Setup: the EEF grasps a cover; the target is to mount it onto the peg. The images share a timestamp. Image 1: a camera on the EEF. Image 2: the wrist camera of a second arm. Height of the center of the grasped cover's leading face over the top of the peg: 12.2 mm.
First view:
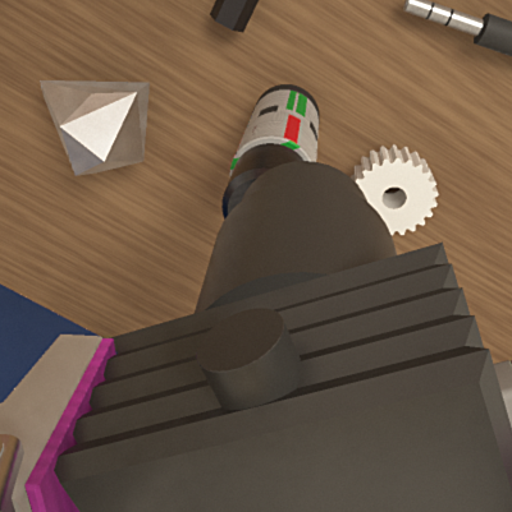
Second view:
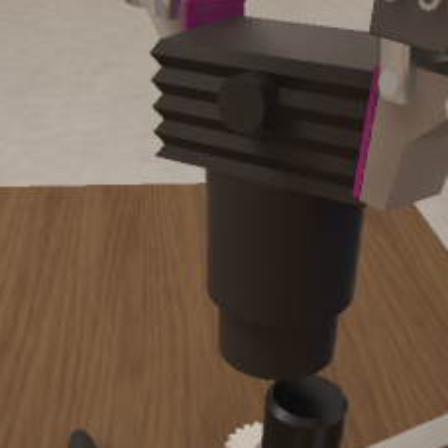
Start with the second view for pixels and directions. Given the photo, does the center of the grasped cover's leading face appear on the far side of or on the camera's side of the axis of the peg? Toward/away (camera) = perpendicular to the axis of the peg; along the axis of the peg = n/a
Far side

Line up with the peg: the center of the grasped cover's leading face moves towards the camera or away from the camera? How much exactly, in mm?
5.6 mm towards

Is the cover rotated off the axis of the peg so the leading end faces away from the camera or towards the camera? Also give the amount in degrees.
1° towards

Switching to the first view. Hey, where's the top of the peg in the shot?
[264, 211]

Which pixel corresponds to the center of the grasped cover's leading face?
[304, 222]

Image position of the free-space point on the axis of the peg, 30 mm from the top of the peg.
[250, 269]

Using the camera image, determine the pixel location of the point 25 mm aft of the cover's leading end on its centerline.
[303, 275]

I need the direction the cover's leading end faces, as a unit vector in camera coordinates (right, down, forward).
[0.05, -0.40, 0.91]

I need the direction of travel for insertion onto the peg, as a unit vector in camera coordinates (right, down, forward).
[0.09, -0.40, 0.91]

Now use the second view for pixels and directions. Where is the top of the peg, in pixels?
[307, 394]

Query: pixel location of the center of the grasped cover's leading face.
[276, 345]

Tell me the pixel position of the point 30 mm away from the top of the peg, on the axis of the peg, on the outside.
[318, 308]

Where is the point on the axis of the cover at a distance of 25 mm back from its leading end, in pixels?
[280, 269]

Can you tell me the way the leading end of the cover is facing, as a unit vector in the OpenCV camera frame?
[0.00, 0.82, 0.57]

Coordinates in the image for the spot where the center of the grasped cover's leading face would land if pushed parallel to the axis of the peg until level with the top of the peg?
[273, 378]

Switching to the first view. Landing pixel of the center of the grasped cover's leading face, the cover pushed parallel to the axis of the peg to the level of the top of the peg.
[305, 202]
